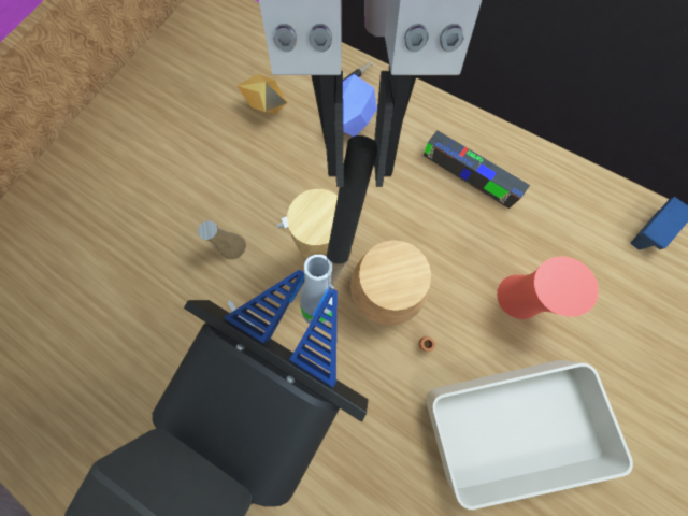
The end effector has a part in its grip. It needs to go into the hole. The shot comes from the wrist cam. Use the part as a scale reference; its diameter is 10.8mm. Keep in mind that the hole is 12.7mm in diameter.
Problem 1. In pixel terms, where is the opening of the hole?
(318, 266)

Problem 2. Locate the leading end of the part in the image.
(329, 289)

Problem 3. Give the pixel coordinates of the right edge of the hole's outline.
(329, 267)

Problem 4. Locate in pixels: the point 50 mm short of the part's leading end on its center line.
(345, 220)

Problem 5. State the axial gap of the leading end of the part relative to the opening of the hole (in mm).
0.4 mm

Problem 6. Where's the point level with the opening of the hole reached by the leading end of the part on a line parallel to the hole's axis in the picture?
(329, 290)

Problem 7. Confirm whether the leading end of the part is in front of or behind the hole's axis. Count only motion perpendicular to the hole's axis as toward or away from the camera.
in front

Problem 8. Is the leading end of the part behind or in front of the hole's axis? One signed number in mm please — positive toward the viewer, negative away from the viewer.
13.7

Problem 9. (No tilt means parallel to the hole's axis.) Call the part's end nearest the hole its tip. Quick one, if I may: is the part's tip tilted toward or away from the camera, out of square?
Toward

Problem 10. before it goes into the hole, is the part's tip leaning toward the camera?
yes

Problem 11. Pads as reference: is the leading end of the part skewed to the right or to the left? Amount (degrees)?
left, 10°

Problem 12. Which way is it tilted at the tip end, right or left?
left

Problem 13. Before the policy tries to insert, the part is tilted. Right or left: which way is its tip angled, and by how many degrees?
Left, 5 degrees
